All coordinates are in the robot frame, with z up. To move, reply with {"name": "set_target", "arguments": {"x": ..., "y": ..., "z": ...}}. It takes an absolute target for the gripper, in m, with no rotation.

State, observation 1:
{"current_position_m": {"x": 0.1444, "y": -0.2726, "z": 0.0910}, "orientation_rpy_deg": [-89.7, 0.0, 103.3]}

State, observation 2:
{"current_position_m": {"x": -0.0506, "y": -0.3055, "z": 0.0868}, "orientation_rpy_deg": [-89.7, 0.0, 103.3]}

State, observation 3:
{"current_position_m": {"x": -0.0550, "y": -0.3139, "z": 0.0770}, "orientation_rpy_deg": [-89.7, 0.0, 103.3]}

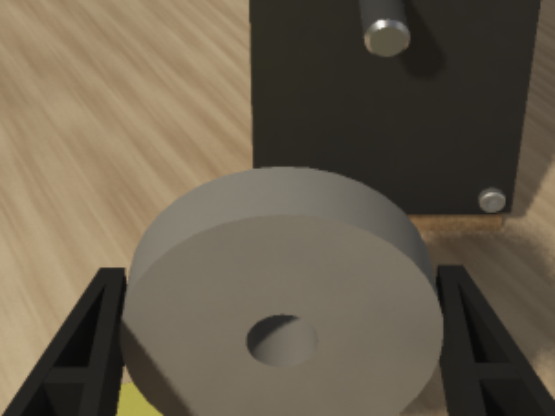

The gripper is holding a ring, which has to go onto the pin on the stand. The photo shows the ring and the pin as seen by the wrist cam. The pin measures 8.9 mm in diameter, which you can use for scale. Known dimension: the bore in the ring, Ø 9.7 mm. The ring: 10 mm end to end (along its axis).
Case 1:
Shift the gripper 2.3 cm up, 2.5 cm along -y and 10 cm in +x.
{"name": "set_target", "arguments": {"x": 0.0450, "y": -0.3389, "z": 0.1000}}
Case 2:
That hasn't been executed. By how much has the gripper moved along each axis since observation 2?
{"x": -0.0044, "y": -0.0084, "z": -0.0098}
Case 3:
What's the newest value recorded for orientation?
[-89.7, 0.0, 103.3]
